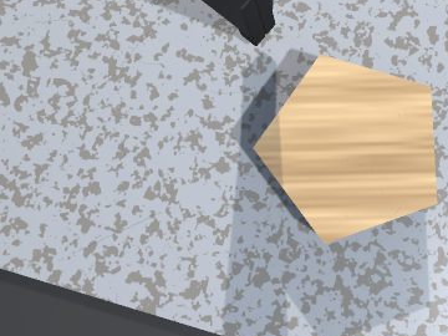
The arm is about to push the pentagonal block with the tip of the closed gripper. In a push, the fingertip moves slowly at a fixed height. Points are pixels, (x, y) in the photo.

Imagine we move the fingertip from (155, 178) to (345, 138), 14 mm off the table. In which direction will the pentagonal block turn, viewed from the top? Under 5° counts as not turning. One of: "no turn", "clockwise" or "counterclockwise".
clockwise
